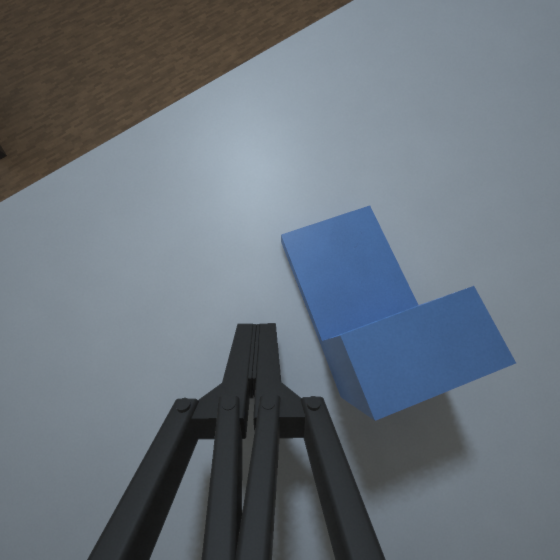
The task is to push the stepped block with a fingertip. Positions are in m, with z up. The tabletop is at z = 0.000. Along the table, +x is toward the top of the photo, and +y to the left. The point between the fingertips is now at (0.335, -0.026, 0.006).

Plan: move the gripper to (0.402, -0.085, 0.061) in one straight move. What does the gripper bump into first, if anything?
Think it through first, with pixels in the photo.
Path of the gripper's tip: (257, 333) to (418, 127)
Height above the table: 0.006 m to 0.061 m
After 0.016 m, a finger hits the stepped block at (353, 368).
Answer: The stepped block

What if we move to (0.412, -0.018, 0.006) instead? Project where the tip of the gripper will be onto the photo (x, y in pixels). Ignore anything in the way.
(245, 190)

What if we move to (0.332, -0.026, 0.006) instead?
(257, 338)

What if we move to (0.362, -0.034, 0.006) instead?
(273, 278)
